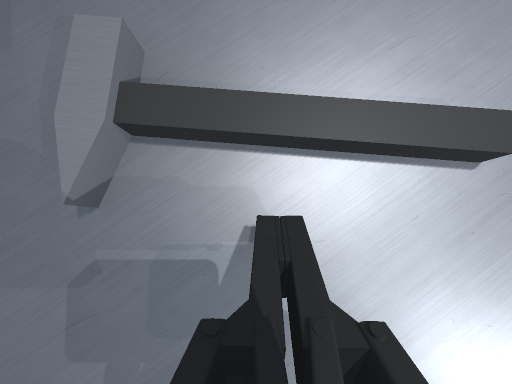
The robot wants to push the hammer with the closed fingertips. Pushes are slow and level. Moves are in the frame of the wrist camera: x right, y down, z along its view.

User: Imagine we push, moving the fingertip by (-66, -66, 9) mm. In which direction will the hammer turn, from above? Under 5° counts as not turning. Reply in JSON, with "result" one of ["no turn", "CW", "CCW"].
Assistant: {"result": "CCW"}

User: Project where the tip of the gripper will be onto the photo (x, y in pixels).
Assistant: (151, 106)

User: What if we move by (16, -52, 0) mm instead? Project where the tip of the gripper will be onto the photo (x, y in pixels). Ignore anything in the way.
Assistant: (311, 129)

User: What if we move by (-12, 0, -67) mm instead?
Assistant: (253, 289)

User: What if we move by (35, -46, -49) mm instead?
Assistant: (418, 105)

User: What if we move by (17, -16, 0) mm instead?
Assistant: (313, 201)
